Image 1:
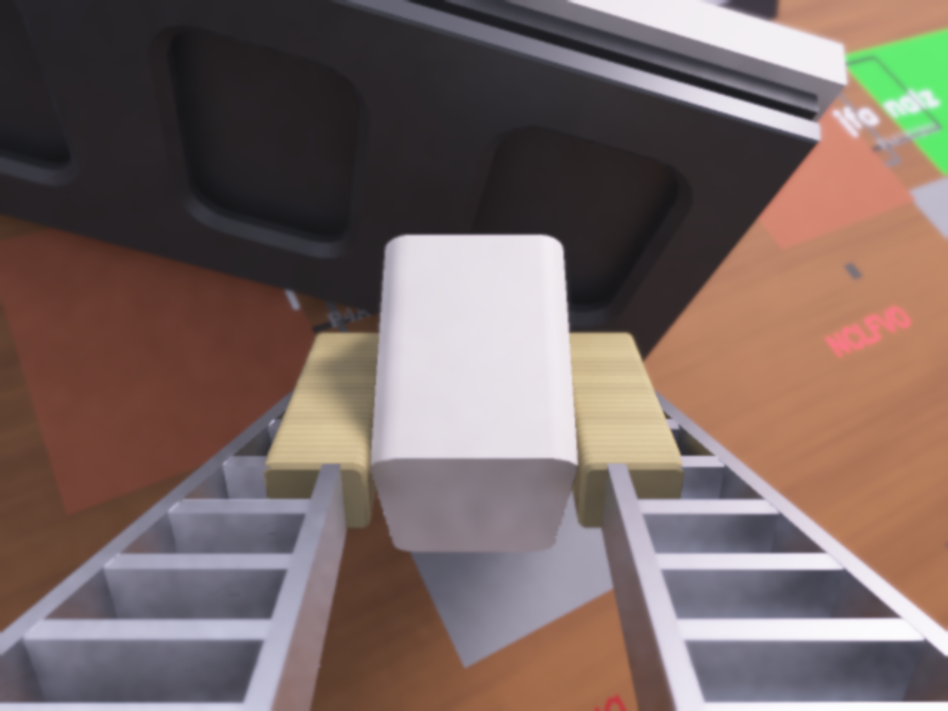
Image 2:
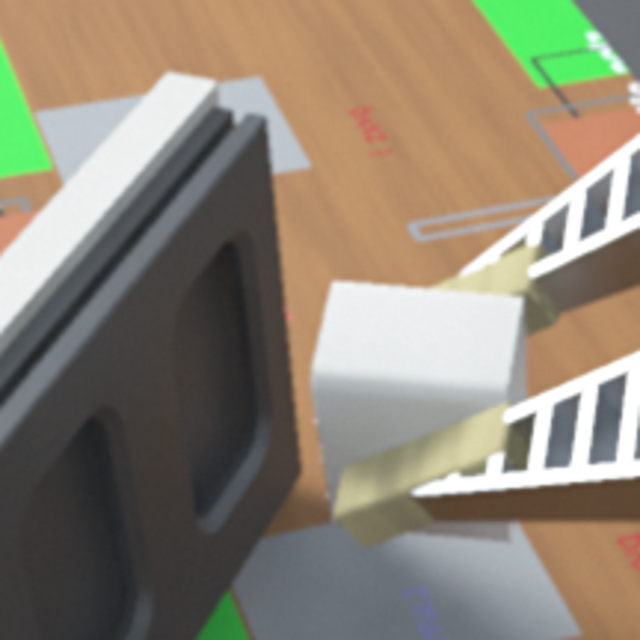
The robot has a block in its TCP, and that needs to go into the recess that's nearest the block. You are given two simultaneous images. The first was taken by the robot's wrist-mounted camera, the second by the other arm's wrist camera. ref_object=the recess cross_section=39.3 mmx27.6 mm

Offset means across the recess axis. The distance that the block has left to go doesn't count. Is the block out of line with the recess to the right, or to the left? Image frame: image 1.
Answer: left

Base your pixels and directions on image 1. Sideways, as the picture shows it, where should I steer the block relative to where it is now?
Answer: Further right

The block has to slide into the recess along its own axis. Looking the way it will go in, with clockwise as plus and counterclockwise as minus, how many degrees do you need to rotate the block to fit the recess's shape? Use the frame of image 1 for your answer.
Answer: +11°

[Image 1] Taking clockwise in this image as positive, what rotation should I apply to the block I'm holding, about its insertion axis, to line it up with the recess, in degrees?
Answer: +11°

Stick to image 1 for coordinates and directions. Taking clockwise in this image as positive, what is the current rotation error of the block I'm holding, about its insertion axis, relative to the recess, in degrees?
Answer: -11°

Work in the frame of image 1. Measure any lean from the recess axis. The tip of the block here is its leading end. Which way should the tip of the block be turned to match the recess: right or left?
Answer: Right

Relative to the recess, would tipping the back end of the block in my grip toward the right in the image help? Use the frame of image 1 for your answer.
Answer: No

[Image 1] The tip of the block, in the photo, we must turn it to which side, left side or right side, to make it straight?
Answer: right

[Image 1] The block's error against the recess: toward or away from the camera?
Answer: Toward

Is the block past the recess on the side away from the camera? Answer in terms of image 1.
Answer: No

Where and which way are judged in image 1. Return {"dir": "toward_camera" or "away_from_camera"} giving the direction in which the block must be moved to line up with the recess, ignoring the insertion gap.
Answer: {"dir": "away_from_camera"}
